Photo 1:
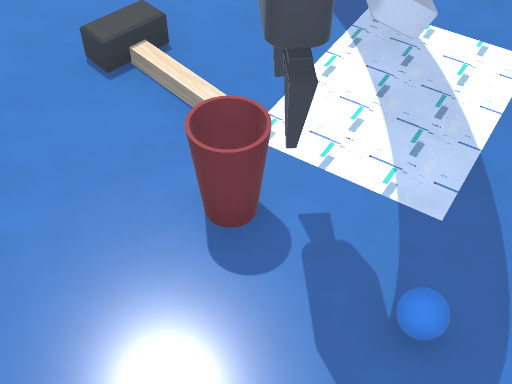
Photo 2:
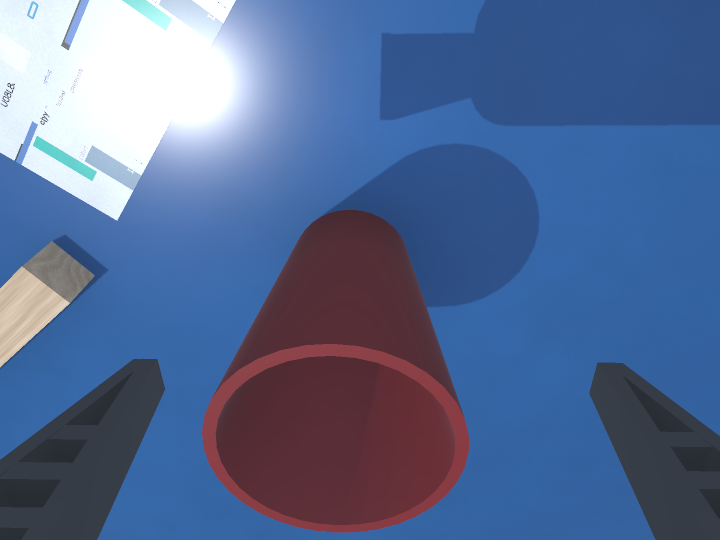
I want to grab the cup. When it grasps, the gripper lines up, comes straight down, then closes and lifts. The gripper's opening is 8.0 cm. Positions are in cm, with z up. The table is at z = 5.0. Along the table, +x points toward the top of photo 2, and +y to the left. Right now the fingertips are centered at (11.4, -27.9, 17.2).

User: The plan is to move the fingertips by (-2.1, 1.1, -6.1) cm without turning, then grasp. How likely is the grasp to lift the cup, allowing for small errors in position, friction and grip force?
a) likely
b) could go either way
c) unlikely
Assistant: b

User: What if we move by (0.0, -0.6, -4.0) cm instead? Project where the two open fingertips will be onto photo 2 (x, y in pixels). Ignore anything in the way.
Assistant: (239, 268) and (558, 269)

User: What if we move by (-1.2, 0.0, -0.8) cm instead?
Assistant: (184, 391) and (567, 395)

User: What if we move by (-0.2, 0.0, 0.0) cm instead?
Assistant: (163, 384) and (590, 388)

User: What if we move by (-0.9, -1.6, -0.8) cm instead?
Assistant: (258, 384) and (648, 388)

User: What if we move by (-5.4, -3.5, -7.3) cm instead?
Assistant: (358, 357) and (586, 358)

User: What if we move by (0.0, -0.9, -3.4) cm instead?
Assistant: (245, 282) and (579, 283)

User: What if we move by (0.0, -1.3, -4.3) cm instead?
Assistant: (268, 263) and (582, 264)
